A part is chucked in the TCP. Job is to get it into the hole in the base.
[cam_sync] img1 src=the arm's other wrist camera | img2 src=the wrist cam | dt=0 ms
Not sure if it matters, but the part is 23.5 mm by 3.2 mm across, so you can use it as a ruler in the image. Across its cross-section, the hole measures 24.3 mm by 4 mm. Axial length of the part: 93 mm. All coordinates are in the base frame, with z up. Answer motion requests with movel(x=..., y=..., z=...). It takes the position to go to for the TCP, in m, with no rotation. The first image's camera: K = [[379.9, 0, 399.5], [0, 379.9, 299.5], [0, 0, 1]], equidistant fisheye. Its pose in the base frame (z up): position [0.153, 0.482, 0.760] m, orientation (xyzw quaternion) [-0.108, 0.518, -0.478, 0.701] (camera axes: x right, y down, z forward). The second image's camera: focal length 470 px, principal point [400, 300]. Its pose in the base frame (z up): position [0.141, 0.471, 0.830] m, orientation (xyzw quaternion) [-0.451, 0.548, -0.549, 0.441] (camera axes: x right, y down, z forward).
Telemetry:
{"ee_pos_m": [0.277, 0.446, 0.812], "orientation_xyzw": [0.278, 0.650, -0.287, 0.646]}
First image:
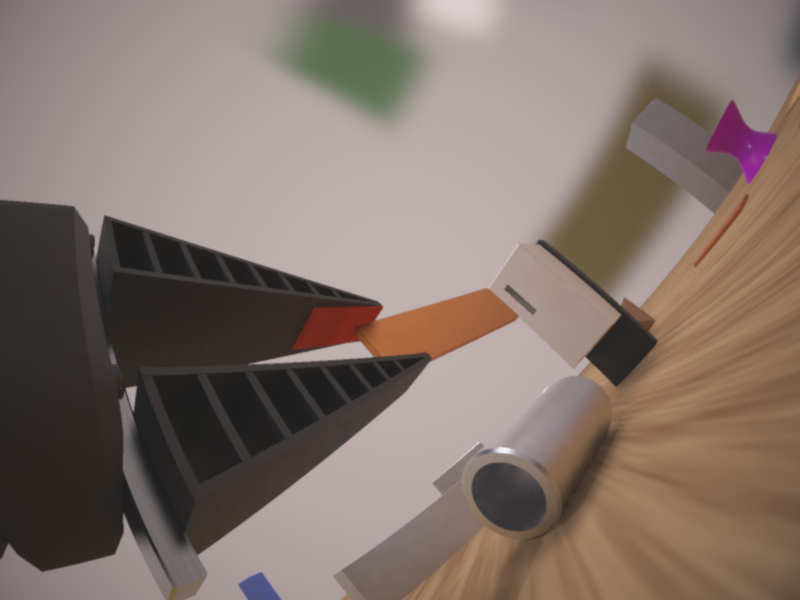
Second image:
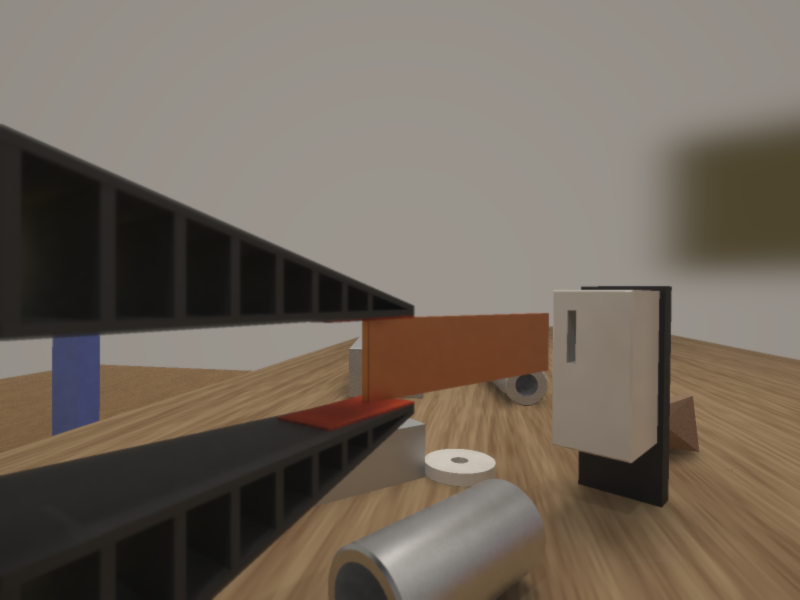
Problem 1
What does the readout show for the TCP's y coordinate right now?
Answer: 0.446

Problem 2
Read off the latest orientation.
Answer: [0.278, 0.650, -0.287, 0.646]

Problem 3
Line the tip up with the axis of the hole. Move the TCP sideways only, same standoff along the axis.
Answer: movel(x=0.278, y=0.447, z=0.812)
